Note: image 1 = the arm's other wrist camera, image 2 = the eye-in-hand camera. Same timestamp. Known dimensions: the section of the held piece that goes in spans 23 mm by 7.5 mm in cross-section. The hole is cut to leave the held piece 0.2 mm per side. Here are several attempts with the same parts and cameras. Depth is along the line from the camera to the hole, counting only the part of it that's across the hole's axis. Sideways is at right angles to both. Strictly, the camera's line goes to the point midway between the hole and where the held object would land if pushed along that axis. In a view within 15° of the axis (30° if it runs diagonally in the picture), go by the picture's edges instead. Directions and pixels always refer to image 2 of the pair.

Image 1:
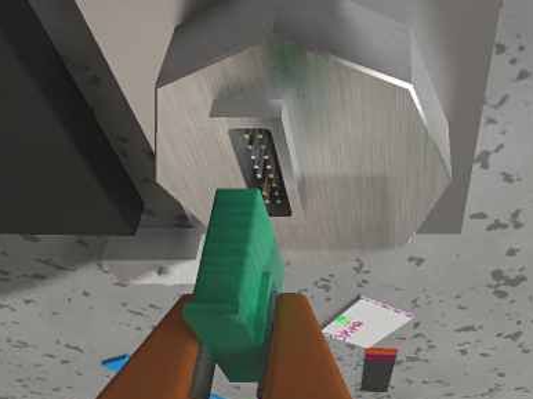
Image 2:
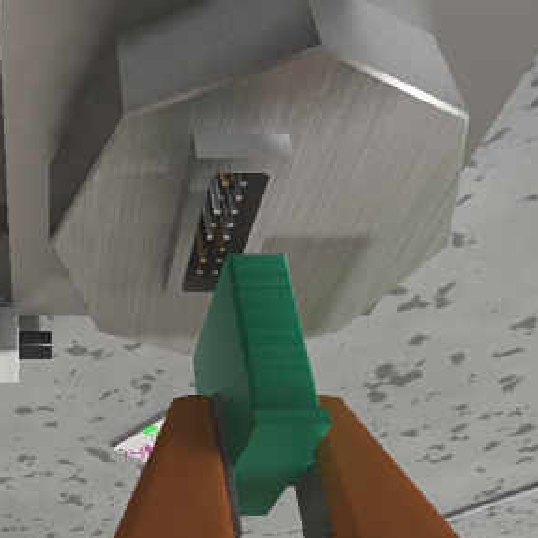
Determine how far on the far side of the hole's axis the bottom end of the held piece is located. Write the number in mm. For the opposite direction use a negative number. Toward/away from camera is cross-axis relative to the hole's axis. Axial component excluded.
0

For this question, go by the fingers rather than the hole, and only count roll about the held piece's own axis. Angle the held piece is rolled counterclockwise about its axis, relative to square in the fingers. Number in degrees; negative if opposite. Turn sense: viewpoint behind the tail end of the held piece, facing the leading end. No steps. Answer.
0

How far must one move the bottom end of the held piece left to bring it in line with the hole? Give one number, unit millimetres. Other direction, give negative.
0

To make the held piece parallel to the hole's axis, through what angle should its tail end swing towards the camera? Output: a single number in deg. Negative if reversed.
0

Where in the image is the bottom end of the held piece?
(234, 312)

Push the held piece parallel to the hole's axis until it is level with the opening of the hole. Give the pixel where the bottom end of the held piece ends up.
(221, 238)

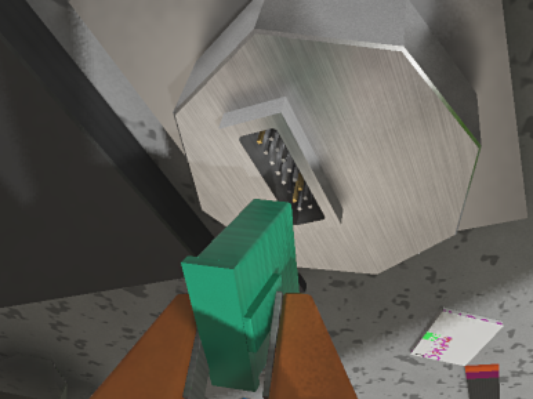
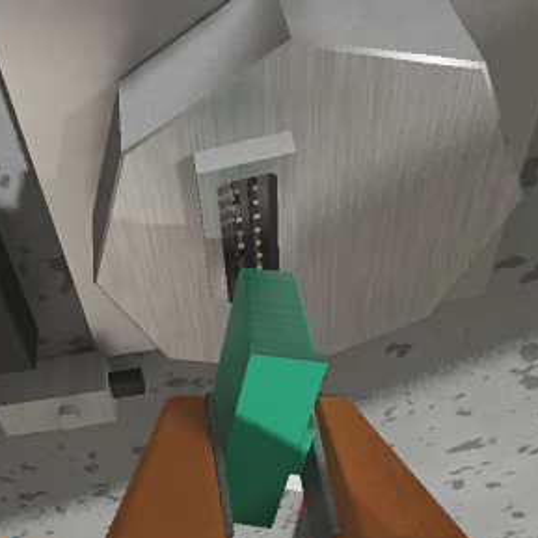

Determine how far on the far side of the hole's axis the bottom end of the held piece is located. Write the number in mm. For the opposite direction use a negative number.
6

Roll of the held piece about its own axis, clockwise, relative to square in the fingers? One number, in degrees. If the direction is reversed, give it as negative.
2

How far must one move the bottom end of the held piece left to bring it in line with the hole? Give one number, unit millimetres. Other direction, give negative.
-3

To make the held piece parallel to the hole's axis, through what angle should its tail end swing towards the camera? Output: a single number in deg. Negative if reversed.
-20

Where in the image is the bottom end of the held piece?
(249, 343)

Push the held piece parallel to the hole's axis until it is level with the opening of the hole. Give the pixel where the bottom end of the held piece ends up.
(237, 276)

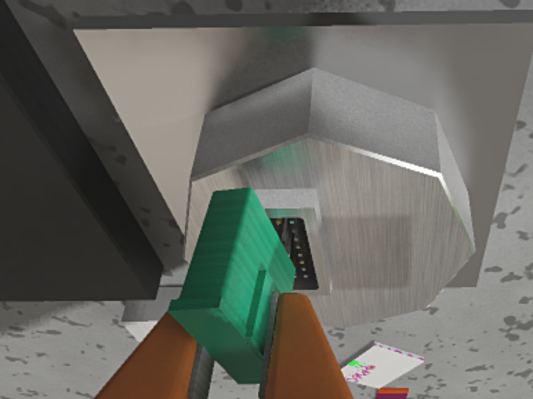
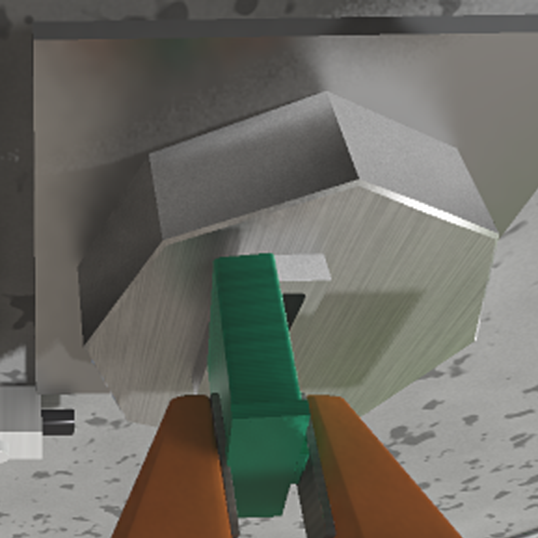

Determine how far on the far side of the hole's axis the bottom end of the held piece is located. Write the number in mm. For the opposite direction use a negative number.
-10

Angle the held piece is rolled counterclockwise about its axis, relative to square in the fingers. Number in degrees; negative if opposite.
10

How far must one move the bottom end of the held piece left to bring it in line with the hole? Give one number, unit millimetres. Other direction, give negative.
-1

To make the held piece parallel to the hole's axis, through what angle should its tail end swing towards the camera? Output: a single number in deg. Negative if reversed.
-3

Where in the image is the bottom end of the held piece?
(237, 315)

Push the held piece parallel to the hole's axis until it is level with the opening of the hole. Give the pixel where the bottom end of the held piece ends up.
(236, 310)

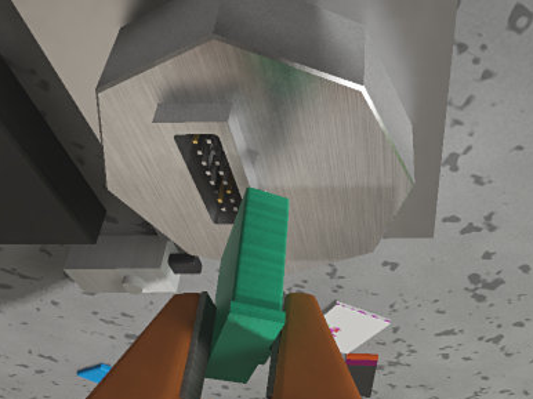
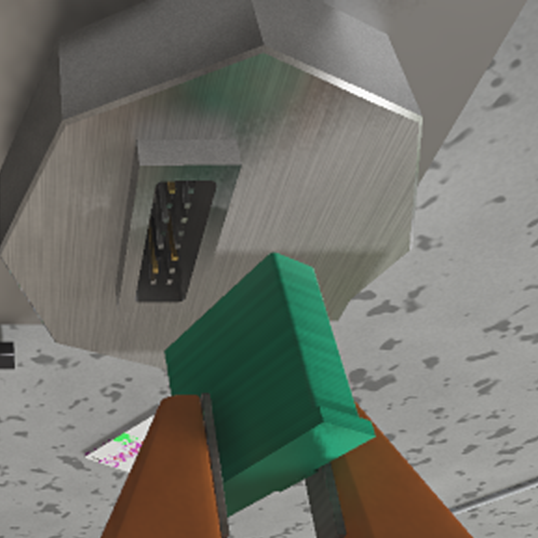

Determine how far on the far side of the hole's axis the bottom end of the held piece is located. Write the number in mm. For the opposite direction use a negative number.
5

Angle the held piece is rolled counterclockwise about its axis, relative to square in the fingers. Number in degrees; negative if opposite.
-27

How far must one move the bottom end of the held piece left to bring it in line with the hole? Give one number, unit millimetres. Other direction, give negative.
7

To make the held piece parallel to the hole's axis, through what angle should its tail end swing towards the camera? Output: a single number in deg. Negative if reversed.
1

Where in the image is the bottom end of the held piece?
(232, 312)

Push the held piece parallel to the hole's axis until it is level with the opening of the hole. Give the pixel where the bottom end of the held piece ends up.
(222, 258)

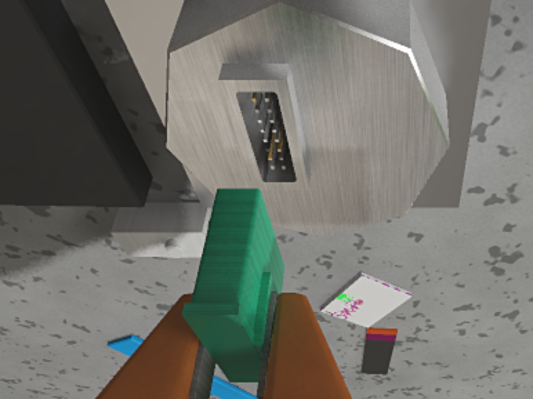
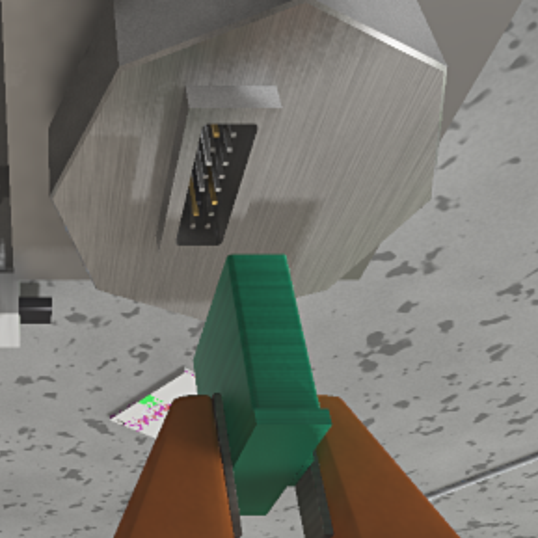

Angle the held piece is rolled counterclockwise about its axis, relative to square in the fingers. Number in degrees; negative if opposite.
0

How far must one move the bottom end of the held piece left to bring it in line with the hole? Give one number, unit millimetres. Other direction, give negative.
0

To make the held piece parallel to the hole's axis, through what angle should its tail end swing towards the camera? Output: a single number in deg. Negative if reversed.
0

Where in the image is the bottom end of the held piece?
(234, 312)

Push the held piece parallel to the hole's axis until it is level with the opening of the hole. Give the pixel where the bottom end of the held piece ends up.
(213, 190)
